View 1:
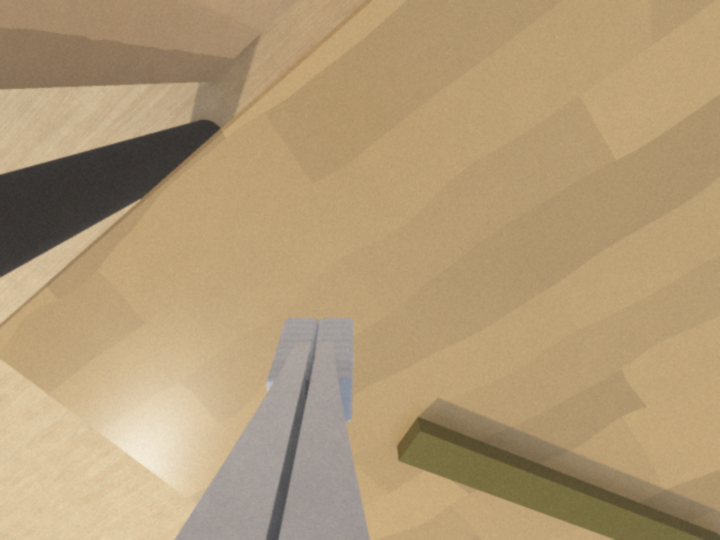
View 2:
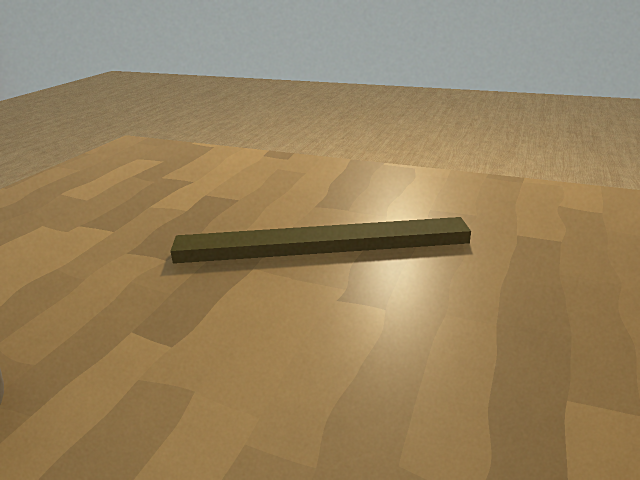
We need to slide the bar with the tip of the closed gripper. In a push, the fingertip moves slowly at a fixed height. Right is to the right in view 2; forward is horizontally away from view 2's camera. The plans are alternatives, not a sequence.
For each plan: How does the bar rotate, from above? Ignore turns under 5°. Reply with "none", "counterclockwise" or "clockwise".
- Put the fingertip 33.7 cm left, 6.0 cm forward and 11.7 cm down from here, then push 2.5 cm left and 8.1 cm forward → clockwise
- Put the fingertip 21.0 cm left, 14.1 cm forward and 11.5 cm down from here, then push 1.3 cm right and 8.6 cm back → clockwise
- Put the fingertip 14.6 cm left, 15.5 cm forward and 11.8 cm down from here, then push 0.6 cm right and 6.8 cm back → clockwise
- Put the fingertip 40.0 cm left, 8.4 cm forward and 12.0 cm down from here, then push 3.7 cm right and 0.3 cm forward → none
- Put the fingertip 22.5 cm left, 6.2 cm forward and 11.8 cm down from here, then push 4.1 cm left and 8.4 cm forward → counterclockwise
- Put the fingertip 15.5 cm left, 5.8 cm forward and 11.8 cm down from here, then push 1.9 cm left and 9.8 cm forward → counterclockwise
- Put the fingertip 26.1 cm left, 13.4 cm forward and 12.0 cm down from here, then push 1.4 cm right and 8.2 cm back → counterclockwise
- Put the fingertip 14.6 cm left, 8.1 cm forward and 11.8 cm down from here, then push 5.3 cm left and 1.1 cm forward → none
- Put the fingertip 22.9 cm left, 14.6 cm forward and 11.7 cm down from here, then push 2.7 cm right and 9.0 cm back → clockwise
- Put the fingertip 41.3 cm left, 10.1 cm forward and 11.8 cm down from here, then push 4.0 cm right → none
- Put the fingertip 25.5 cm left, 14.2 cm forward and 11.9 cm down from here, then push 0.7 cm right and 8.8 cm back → counterclockwise
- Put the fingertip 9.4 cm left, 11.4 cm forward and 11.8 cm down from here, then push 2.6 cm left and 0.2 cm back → none
